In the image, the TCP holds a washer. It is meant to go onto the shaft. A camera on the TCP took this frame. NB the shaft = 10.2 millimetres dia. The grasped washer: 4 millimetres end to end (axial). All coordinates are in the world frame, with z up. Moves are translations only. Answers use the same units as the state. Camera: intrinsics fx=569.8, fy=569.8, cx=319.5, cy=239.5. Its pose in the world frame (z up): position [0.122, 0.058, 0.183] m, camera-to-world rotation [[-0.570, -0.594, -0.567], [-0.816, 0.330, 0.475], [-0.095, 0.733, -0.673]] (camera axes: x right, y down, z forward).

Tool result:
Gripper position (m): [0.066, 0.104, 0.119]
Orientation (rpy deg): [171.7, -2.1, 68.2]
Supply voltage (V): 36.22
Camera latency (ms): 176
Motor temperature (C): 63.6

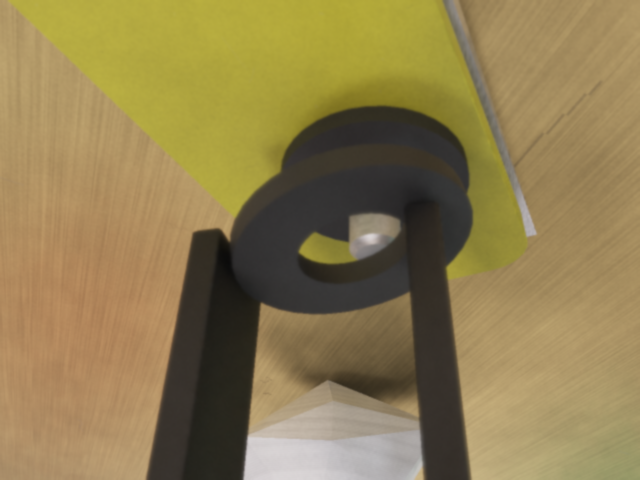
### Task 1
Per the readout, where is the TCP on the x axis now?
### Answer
0.066 m
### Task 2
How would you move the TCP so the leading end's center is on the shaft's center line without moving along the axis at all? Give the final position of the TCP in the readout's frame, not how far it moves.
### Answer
[0.050, 0.108, 0.117]
